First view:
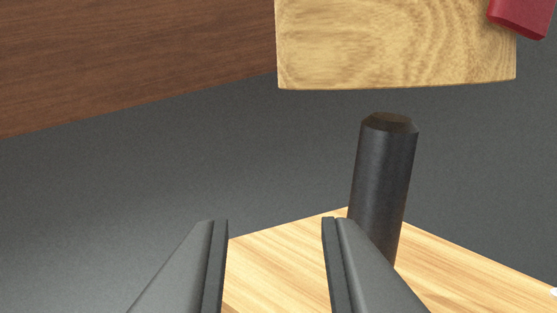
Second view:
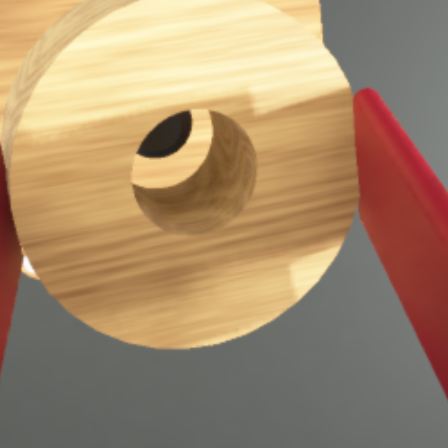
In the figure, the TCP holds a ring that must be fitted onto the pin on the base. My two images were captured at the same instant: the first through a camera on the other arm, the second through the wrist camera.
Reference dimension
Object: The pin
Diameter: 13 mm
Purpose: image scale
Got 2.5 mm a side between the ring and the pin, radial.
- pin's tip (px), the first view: (391, 117)
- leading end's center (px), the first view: (393, 82)
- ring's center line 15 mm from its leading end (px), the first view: (391, 13)
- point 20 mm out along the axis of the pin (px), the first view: (406, 26)
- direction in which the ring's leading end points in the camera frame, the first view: [0.05, 0.99, 0.15]
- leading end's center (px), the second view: (159, 134)
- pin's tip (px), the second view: (155, 125)
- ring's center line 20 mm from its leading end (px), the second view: (191, 169)
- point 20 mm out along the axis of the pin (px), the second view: (156, 162)
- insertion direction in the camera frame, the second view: [-0.02, -0.15, 0.99]
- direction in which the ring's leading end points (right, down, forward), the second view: [-0.23, -0.11, 0.97]
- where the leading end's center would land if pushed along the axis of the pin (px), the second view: (158, 121)
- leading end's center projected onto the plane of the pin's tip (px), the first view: (387, 116)
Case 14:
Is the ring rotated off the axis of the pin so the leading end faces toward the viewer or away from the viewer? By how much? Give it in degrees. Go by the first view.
toward, 7°
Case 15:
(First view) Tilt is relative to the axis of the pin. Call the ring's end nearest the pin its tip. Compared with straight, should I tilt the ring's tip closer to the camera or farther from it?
Farther from the camera.
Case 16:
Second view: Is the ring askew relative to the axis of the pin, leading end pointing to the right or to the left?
left
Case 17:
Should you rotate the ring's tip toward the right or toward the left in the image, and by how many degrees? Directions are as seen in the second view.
Toward the right, 13°
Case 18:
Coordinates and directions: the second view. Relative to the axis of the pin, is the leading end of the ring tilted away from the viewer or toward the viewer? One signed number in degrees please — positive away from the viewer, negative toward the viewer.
+2
